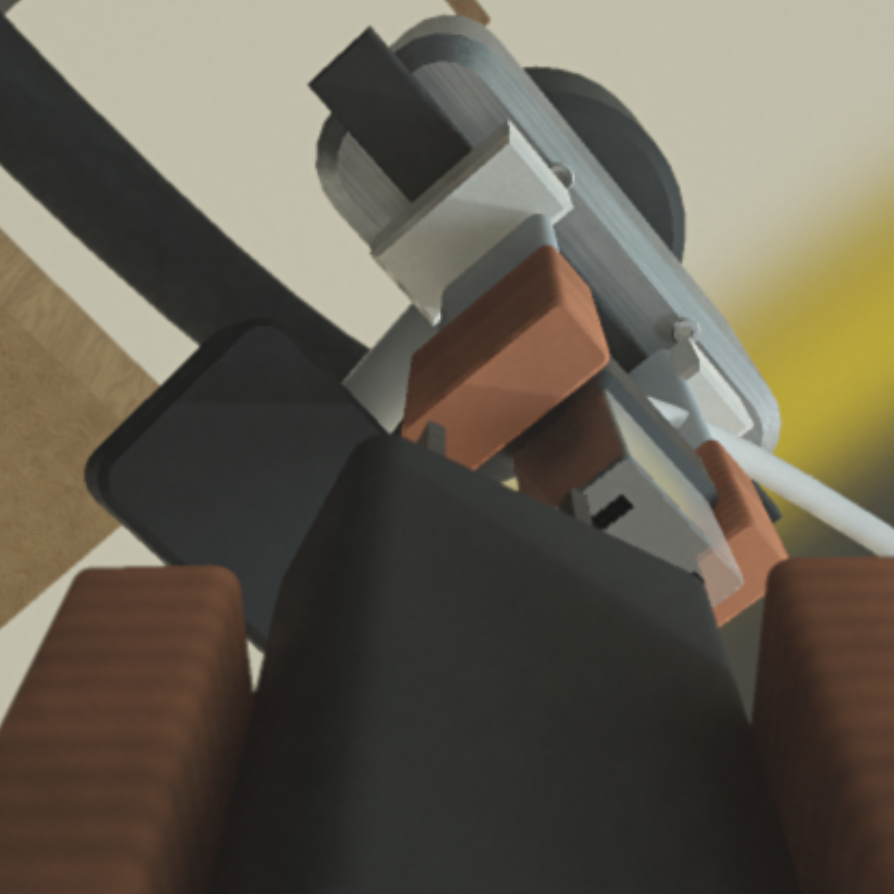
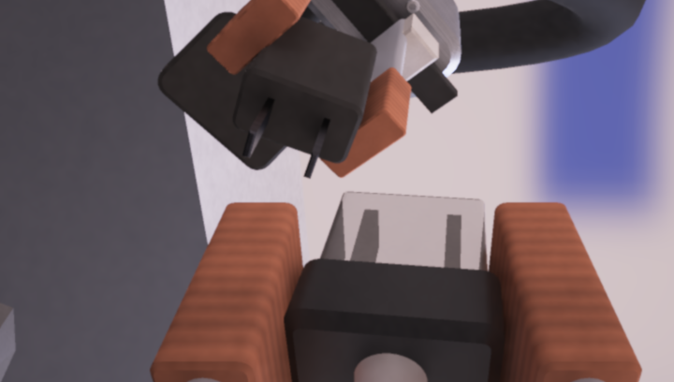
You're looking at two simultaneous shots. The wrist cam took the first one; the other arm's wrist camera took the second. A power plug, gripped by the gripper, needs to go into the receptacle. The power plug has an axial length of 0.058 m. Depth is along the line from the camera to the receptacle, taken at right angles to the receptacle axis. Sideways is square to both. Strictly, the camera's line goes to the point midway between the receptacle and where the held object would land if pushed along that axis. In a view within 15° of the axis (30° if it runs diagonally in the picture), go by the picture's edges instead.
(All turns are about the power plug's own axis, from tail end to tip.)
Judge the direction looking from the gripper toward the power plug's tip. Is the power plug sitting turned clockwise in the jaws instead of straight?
yes
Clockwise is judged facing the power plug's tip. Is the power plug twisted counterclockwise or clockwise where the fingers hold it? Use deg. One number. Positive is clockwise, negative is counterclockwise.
-29
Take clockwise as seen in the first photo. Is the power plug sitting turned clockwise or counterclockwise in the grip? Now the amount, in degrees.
clockwise, 29°
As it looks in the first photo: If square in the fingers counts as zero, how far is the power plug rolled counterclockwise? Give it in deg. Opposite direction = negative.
-29
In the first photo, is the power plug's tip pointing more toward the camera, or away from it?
away
